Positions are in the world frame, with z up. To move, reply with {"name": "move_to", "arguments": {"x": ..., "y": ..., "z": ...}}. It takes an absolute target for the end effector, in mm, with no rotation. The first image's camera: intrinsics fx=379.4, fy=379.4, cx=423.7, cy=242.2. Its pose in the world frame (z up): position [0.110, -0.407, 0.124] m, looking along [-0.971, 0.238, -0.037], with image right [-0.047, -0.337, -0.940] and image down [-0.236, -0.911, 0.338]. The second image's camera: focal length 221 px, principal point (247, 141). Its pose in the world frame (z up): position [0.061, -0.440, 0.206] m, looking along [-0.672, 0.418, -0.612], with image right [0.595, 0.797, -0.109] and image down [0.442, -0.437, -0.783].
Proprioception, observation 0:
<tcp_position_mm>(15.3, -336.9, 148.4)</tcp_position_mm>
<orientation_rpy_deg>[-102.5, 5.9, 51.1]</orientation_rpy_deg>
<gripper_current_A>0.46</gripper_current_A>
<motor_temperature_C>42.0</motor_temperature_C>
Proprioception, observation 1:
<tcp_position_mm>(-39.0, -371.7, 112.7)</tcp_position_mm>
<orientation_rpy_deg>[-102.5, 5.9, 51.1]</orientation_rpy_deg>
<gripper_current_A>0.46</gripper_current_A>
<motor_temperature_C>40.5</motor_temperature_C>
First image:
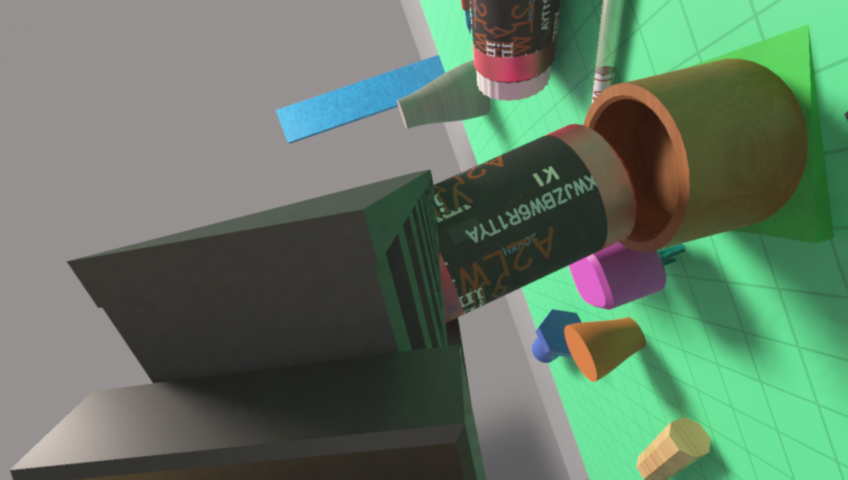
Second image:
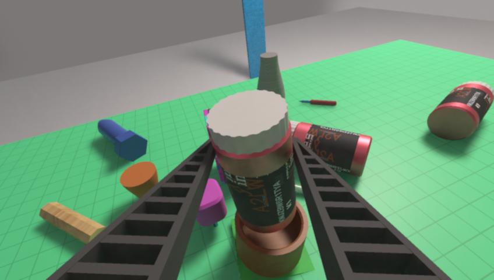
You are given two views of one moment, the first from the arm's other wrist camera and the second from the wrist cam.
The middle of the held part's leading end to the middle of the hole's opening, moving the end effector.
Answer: {"name": "move_to", "arguments": {"x": -32.8, "y": -373.0, "z": 104.3}}
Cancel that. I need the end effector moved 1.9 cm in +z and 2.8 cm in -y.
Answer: {"name": "move_to", "arguments": {"x": -39.0, "y": -399.7, "z": 131.7}}
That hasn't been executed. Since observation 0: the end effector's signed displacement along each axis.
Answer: (-54.3, -34.8, -35.7)
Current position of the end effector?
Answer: (-39.0, -371.7, 112.7)
